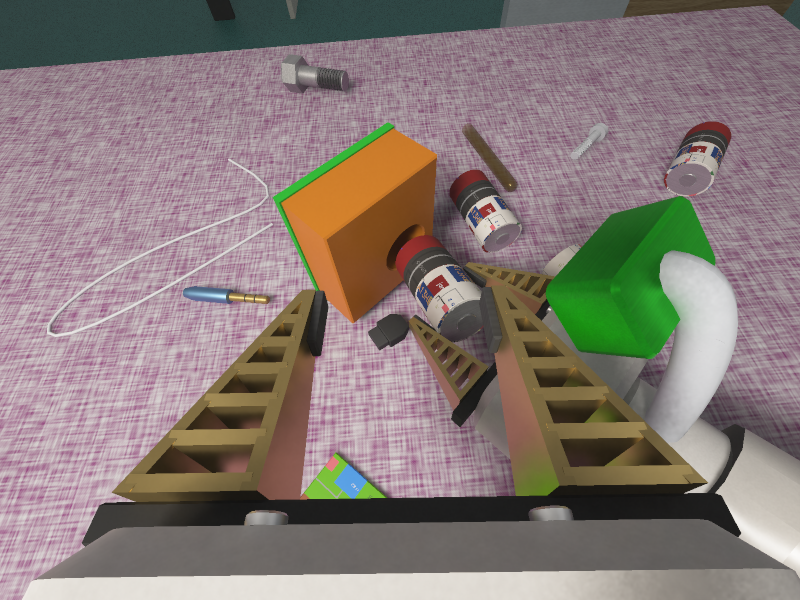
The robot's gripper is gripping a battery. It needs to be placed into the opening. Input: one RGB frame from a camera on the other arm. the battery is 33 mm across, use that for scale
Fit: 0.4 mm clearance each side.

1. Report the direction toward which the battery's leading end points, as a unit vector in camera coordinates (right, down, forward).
[-0.37, -0.64, 0.67]
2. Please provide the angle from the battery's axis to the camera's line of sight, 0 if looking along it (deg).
44
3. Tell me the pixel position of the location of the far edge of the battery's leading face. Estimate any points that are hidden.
(431, 269)
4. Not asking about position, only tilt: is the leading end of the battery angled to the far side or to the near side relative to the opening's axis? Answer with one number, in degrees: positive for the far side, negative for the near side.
24
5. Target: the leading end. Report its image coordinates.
(419, 257)
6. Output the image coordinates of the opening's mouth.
(406, 248)
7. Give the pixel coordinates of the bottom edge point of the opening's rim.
(390, 268)
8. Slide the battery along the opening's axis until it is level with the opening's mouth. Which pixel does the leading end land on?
(407, 248)
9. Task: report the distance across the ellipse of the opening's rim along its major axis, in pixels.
52
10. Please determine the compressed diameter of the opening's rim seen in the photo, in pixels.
23
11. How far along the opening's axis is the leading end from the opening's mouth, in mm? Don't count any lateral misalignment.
10.5 mm
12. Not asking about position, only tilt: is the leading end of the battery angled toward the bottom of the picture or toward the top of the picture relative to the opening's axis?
Up
